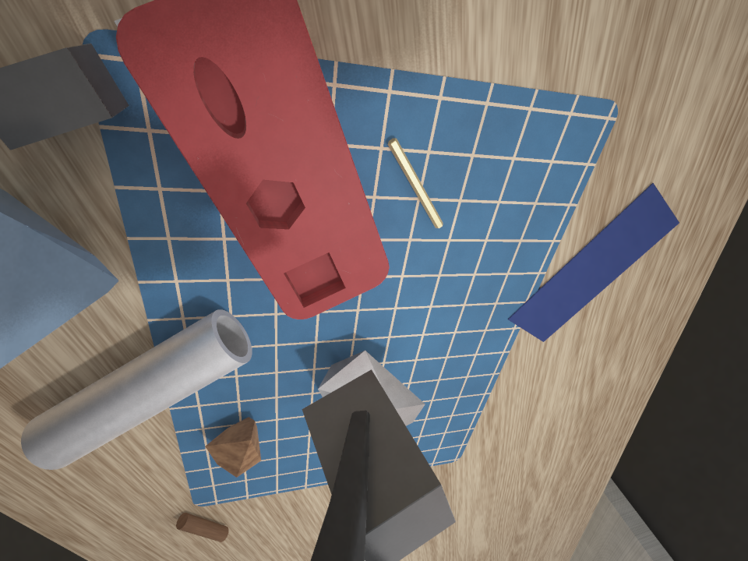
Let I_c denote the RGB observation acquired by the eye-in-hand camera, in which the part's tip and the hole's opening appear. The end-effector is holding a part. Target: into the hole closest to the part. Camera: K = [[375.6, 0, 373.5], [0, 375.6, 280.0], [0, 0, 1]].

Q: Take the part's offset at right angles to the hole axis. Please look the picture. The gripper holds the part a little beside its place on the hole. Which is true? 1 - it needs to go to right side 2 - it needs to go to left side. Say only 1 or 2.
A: 1
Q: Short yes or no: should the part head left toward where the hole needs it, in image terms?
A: No
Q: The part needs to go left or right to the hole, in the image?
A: Right
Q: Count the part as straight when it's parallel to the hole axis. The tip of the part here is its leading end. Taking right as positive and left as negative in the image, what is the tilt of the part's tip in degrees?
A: -5.6°
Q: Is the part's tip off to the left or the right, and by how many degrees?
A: The left, 5.6°
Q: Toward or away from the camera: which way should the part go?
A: Away from the camera
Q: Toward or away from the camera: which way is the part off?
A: Toward the camera
